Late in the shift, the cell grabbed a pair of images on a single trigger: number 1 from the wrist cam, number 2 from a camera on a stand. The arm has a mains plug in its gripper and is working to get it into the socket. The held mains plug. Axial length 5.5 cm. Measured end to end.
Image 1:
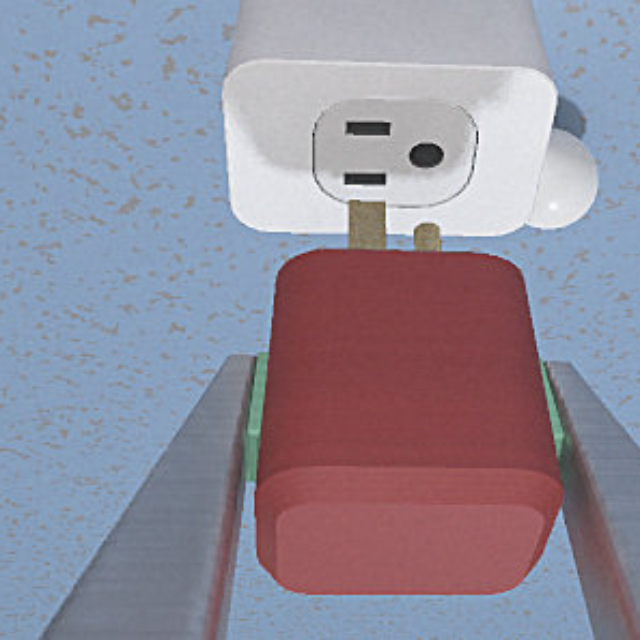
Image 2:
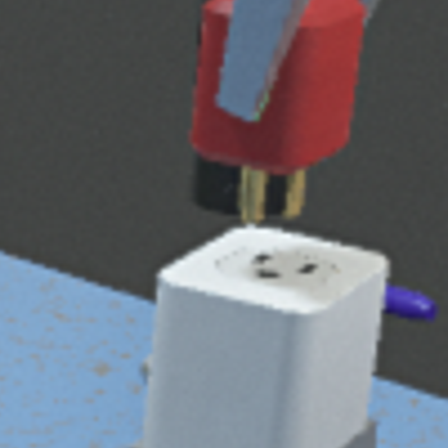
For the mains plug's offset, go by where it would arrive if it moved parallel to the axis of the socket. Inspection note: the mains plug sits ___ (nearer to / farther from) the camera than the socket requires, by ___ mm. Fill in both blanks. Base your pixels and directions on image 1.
Farther from, 5.8 mm
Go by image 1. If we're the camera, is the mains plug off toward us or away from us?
away from us
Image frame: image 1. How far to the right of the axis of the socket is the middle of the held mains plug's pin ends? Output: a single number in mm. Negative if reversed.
-0.7
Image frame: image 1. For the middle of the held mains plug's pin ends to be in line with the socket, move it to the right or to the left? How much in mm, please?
0.7 mm right
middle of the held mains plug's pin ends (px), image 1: (393, 228)
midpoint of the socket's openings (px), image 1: (394, 154)
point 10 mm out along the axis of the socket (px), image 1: (396, 194)
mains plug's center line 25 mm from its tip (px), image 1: (398, 350)
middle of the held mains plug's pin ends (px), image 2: (260, 214)
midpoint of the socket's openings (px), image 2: (276, 268)
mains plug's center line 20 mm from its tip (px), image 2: (270, 136)
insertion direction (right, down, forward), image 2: [-0.09, 0.92, 0.39]
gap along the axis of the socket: 12.6 mm
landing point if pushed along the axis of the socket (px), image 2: (255, 263)
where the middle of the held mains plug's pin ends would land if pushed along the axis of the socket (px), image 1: (391, 177)
